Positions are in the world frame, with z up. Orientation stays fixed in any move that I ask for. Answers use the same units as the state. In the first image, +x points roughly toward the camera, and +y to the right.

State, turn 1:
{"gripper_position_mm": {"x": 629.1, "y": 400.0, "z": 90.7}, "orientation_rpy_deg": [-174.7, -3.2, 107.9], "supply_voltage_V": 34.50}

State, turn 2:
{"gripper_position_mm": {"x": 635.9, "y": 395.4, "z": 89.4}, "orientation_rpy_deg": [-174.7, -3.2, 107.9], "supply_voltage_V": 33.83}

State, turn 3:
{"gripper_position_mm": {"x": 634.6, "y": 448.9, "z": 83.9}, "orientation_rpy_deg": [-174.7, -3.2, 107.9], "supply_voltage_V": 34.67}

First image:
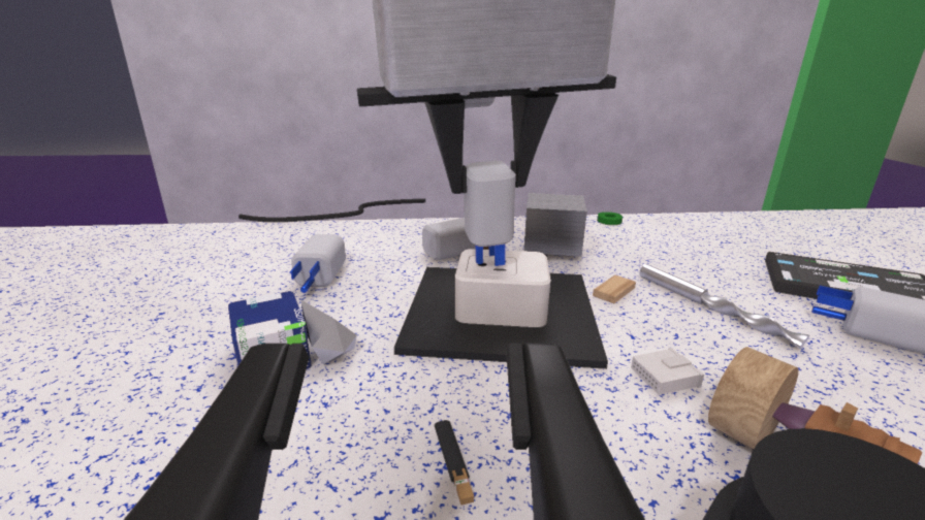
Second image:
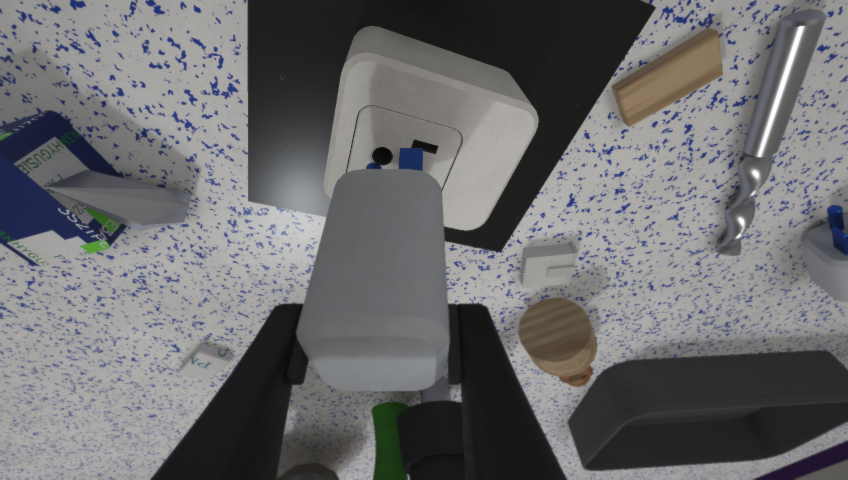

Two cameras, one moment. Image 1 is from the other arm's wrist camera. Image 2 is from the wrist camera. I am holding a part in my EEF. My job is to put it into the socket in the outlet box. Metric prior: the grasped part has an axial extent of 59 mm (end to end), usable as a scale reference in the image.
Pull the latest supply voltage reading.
34.67 V
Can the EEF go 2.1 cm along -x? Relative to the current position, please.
{"x": -21.0, "y": 0.0, "z": 0.0}
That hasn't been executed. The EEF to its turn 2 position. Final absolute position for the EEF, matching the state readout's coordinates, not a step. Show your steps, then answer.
Now at {"x": 634.6, "y": 448.9, "z": 83.9}
Move by {"x": 1.3, "y": -53.5, "z": 5.5}
x: 634.6 + 1.3 = 635.9
y: 448.9 - 53.5 = 395.4
z: 83.9 + 5.5 = 89.4
Answer: {"x": 635.9, "y": 395.4, "z": 89.4}
